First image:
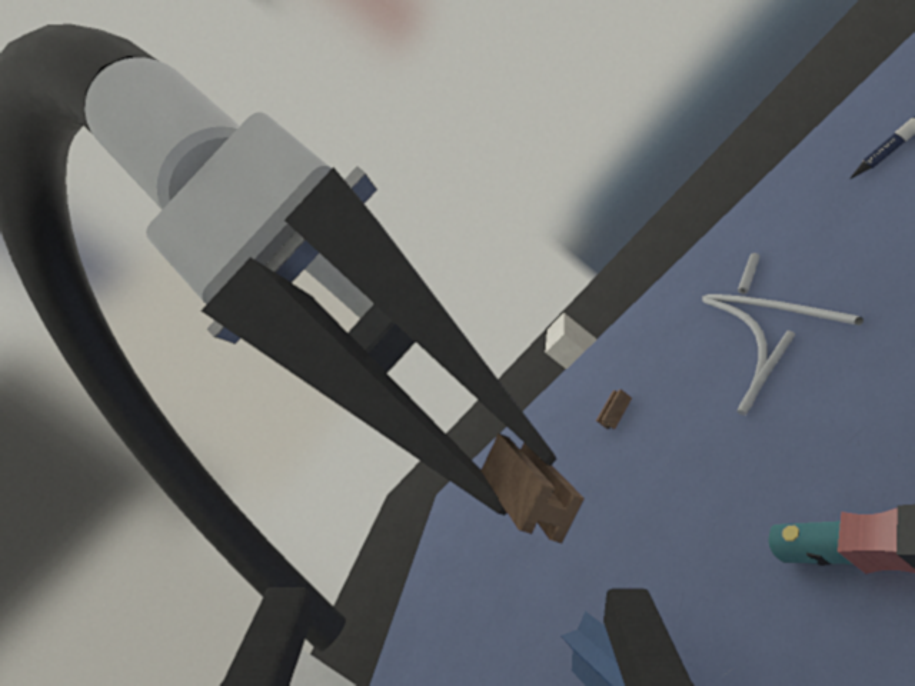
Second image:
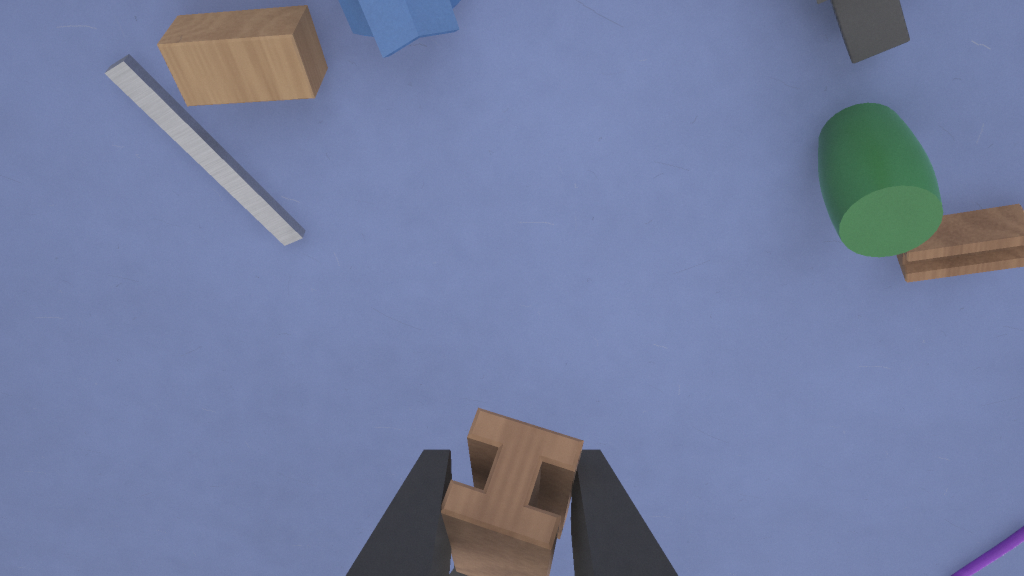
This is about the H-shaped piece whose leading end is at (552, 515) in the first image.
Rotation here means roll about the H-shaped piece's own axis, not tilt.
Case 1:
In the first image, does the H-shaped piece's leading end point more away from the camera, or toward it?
Toward
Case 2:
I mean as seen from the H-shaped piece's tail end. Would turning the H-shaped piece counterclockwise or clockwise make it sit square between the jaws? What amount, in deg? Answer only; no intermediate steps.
Counterclockwise, 18°
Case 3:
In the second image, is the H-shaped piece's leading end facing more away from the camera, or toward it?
Away
